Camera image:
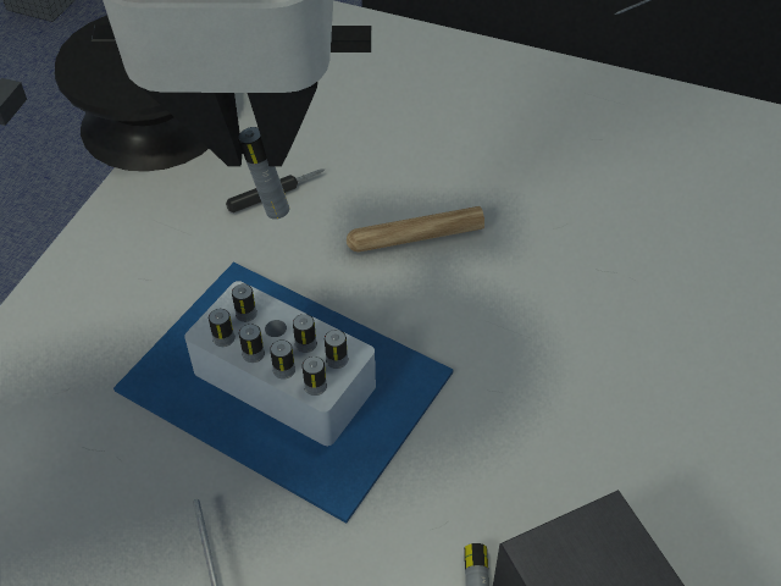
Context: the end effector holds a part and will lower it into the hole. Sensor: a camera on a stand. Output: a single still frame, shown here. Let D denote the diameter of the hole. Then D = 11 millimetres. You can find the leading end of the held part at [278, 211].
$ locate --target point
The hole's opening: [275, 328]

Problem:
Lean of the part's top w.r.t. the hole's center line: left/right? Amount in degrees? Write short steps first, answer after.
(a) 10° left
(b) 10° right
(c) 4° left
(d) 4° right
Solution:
Bottom at [278, 211]
30 mm back along its center line: [259, 160]
If it were straight, that would be at [271, 159]
The difference has a component of 12.1 px left
At about 2.44 px/mm, that's 12.1 / 2.44 = 5.0 mm
Its top leans asin(5.0 / 30) = 10° that way, so its bottom points right
Final answer: a
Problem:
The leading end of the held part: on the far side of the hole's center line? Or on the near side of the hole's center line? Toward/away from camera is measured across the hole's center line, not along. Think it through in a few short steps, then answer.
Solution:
Bottom at [278, 211], hole at [275, 328]
Gap along the axis ≈ 83.8 mm
Pushed straight in, it lands at [293, 329]
Its miss has a component of 3.4 px to the near side
Scale that way ≈ 1.58 px/mm
Offset = 3.4 / 1.58 = 2.2 mm
Final answer: Near side
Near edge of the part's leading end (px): [279, 219]
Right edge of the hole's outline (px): [286, 326]
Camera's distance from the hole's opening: 51.5 cm
